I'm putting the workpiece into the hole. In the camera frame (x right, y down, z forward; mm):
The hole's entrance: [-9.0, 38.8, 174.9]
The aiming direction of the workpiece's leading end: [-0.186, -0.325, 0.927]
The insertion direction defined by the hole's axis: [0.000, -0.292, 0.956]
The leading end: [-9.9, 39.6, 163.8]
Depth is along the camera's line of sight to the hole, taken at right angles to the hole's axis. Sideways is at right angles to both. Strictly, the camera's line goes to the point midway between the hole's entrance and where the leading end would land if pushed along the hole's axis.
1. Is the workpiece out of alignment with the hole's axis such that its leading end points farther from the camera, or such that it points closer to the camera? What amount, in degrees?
closer, 1°
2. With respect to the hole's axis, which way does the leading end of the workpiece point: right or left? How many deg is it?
left, 11°
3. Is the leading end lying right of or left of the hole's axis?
left
